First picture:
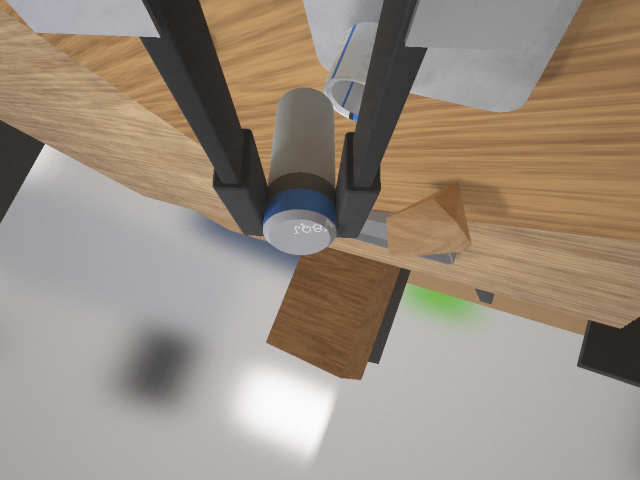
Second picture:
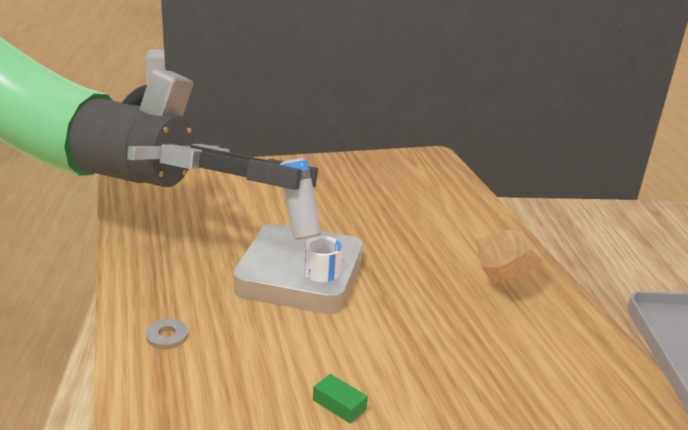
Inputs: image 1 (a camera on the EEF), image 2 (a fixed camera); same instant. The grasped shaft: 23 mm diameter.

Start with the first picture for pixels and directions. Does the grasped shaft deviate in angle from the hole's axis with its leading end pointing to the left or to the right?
Left

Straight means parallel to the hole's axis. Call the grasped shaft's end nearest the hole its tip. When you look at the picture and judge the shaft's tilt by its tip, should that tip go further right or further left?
The tip should go further right.

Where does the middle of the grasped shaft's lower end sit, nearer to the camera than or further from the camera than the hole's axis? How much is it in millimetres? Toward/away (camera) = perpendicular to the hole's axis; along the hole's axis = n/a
Nearer, 3 mm

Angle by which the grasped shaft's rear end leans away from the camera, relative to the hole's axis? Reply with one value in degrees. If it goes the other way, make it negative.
-28

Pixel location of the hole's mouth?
[356, 102]

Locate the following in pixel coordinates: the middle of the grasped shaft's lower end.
[305, 110]

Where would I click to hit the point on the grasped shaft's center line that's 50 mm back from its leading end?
[301, 205]

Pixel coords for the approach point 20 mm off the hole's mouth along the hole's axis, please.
[339, 143]

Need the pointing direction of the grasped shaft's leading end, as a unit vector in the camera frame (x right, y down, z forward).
[0.00, -0.82, 0.57]

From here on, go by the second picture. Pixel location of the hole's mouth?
[323, 245]

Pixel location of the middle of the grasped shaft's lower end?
[308, 237]

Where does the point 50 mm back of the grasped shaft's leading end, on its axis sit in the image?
[296, 176]

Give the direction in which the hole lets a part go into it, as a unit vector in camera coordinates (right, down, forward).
[-0.06, 0.87, 0.48]

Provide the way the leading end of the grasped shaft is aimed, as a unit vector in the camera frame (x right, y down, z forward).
[0.19, 0.98, 0.02]

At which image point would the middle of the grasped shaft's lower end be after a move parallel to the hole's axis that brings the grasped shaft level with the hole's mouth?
[307, 252]

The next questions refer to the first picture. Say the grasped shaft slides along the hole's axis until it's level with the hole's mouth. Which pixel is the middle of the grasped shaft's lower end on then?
[318, 80]

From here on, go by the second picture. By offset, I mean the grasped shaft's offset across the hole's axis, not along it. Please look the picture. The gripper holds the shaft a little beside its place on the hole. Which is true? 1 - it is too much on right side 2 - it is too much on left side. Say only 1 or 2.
2

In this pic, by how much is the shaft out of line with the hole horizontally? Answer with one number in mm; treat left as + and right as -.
+13 mm
